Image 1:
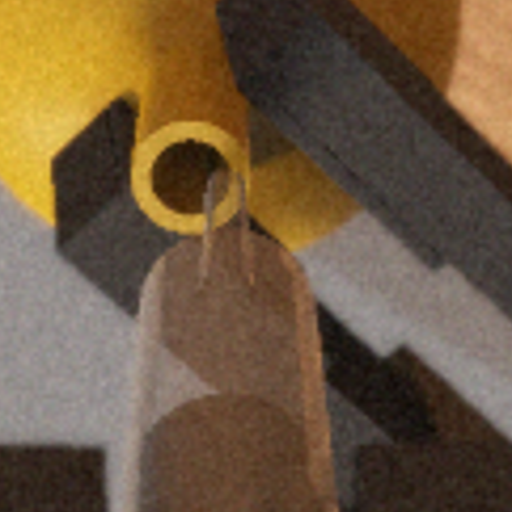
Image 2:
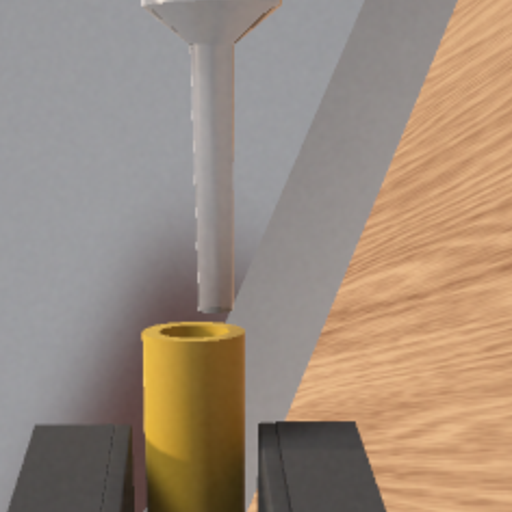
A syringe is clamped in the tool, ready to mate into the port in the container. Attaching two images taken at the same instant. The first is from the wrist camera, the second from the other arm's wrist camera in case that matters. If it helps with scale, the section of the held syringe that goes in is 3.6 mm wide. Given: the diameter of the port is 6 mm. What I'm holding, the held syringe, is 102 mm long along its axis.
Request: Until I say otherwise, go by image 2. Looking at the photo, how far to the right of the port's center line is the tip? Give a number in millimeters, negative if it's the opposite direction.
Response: 1.9
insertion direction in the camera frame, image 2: [0.01, 0.98, 0.22]
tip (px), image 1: (226, 187)
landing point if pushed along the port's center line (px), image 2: (216, 335)
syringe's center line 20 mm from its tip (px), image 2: (212, 66)
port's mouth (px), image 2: (193, 331)
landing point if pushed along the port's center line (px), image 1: (226, 178)

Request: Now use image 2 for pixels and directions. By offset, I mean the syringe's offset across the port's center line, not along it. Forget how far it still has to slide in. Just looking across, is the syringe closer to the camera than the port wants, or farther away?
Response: closer

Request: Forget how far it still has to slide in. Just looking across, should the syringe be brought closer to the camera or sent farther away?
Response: farther away
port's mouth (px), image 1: (190, 177)
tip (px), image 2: (215, 310)

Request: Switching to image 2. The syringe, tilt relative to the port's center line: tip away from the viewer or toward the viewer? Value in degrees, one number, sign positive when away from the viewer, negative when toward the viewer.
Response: 0.5
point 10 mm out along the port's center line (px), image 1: (188, 221)

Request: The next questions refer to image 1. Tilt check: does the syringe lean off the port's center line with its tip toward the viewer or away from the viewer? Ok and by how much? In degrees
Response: toward, 0.5 degrees

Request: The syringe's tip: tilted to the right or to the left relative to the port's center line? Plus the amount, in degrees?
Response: left, 0.2 degrees
